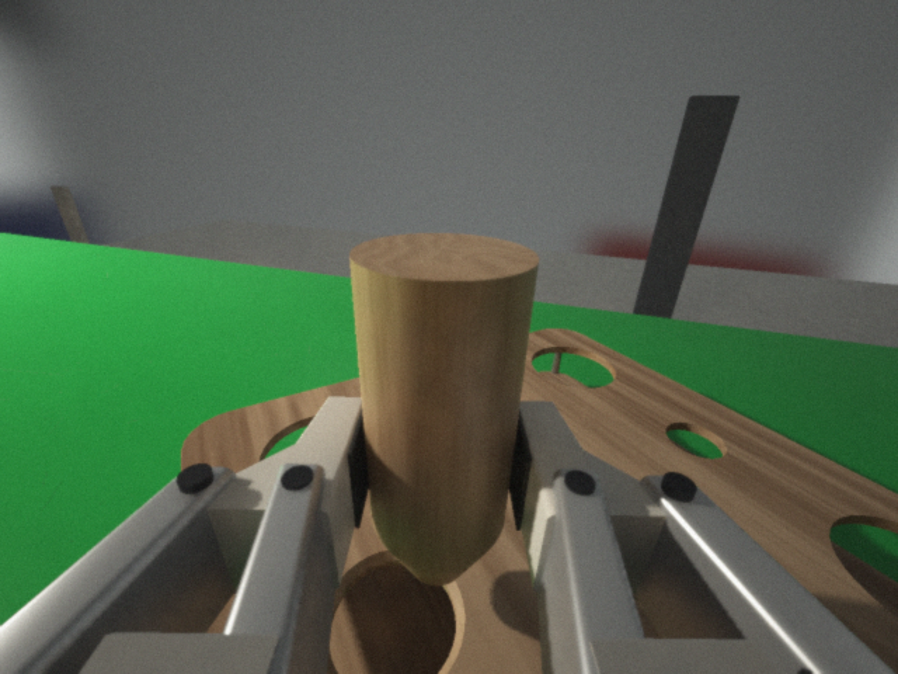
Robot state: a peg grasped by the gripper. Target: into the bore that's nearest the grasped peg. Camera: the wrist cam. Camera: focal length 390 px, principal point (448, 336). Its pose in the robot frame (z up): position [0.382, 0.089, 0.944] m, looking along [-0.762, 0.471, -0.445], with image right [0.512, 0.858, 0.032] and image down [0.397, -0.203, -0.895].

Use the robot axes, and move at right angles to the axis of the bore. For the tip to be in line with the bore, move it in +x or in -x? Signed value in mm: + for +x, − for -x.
1.7

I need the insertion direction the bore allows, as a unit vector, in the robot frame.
[0.00, 0.00, -1.00]

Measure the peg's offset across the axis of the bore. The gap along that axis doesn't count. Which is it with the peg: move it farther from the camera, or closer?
Move it closer to the camera, 7.2 mm.

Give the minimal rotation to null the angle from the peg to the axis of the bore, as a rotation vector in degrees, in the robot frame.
[0, 0, 0]

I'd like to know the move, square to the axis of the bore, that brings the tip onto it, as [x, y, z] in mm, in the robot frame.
[1.7, -13.0, 0.0]

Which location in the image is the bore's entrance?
(393, 615)

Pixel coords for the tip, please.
(437, 556)

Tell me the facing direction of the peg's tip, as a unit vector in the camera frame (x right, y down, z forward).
[-0.03, 0.90, 0.44]

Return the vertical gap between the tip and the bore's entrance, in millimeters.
10.5 mm

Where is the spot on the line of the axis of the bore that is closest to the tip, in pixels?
(392, 589)

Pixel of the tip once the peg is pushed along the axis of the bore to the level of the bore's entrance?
(436, 582)

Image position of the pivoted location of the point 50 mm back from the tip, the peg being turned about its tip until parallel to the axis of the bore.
(442, 388)
